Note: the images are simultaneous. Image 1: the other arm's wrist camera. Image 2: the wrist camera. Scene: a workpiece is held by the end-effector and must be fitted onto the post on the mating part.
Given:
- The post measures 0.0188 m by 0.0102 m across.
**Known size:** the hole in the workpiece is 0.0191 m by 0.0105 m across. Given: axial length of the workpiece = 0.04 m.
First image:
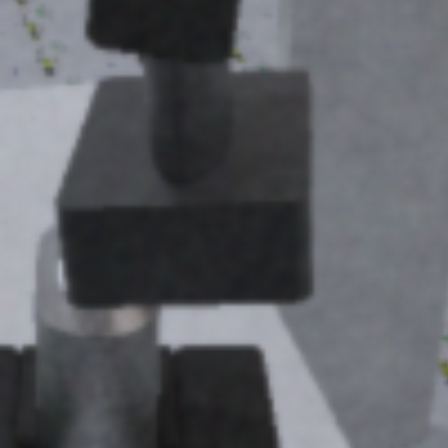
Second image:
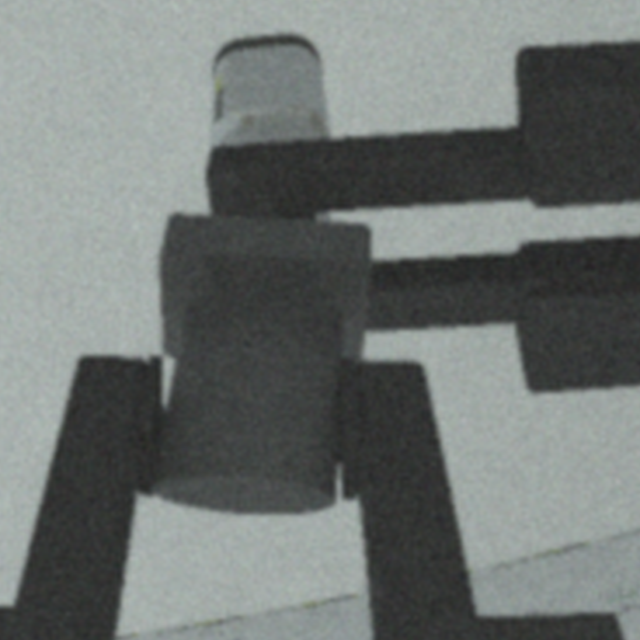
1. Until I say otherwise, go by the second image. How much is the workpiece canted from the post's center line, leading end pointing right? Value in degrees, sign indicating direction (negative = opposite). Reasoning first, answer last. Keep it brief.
Leading end at (267, 271)
30 mm back along its center line: (250, 430)
If it were straight, that would be at (270, 411)
The difference has a component of 21.3 px left
At about 8.59 px/mm, that's 21.3 / 8.59 = 2.5 mm
Its tail end leans asin(2.5 / 30) = 5° that way, so its leading end points right
Final answer: +5
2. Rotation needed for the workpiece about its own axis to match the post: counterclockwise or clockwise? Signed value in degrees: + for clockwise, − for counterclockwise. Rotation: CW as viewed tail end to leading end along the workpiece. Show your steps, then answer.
Across its leading end, its midline runs from (168, 265) to (367, 277)
Matched to the post, that would run from (169, 275) to (367, 267)
So it's rolled about 7° clockwise
Final answer: -7
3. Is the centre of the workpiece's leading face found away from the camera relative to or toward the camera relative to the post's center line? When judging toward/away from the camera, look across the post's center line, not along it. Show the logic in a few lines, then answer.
The second image: leading end at (267, 271), post at (276, 313)
The first image: leading end at (200, 227), post at (97, 251)
Let g be the gap along the axis, d the offset away from the second image's camera, and s the offset to the right in the second image
s ≈ -1.0 mm
In the second image it looks -5.7 mm out along the axis: 0.57 g + 0.82 d = -5.7
In the first image it looks 2.0 mm out along the axis: 0.85 g + 0.04 d - 0.52 s = 2.0
Solving: g = 2.1 mm, d = -8.4 mm
Final answer: toward
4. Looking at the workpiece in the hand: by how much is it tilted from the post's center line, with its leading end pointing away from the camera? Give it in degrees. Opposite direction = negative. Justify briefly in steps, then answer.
Leading end at (267, 271)
30 mm back along its center line: (250, 430)
If it were straight, that would be at (270, 411)
The difference has a component of 19.9 px away from the camera
At about 6.56 px/mm, that's 19.9 / 6.56 = 3.0 mm
Its tail end leans asin(3.0 / 30) = 6° that way, so its leading end points toward the camera
Final answer: -6
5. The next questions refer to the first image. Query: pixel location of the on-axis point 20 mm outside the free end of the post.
(96, 28)
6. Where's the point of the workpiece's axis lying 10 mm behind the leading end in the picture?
(191, 114)
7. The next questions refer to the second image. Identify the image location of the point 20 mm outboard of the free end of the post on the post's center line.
(279, 402)
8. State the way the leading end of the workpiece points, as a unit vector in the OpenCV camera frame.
[0.11, -0.59, 0.80]
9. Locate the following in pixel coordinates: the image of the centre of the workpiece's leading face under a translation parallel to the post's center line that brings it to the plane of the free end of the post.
(267, 263)
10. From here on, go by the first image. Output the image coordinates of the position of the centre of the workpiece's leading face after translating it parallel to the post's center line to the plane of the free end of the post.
(199, 249)
